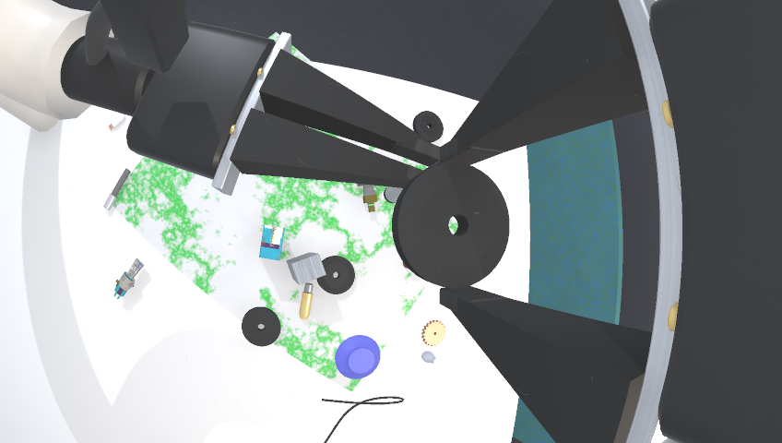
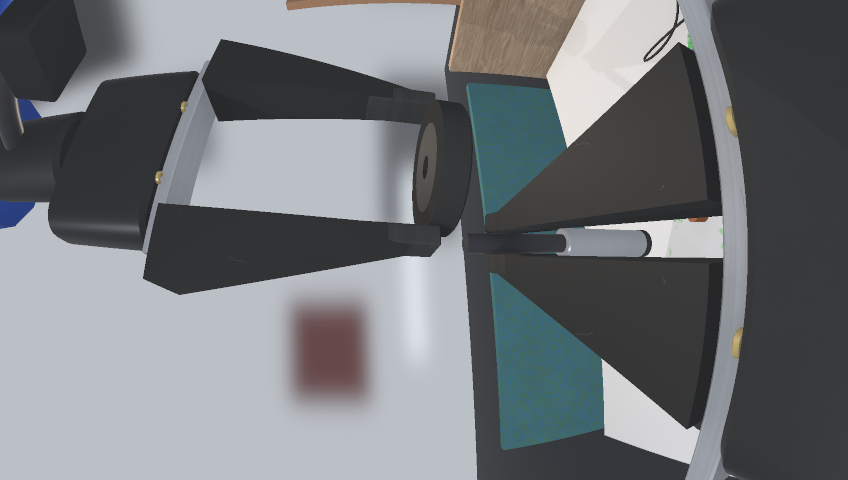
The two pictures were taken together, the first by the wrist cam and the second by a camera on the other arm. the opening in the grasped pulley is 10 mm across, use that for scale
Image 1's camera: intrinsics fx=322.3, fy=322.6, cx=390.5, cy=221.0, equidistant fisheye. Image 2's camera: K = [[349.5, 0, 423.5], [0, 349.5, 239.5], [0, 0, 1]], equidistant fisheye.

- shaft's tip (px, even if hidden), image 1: [448, 164]
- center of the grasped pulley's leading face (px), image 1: [448, 225]
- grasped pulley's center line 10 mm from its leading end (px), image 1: [458, 225]
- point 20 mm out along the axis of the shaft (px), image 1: [468, 154]
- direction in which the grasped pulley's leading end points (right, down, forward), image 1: [-0.26, 0.03, 0.97]
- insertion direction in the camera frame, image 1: [-0.28, 0.07, 0.96]
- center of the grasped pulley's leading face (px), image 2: [450, 169]
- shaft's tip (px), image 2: [465, 242]
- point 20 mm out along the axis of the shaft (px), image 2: [416, 242]
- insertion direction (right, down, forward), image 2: [0.98, 0.01, 0.21]
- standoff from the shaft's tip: 4.5 mm
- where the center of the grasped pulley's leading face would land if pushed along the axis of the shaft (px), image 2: [460, 170]
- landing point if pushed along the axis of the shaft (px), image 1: [444, 226]
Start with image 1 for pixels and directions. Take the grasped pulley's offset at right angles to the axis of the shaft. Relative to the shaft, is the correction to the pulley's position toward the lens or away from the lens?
Away from the lens
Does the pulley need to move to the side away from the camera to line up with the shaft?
Yes
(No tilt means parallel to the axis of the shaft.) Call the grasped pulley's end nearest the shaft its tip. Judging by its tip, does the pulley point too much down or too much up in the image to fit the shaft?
up
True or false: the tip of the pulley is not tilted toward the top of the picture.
False
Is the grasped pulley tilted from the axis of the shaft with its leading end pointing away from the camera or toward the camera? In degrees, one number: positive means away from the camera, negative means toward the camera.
2
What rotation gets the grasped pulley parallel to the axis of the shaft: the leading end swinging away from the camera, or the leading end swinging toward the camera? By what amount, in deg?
toward, 2°
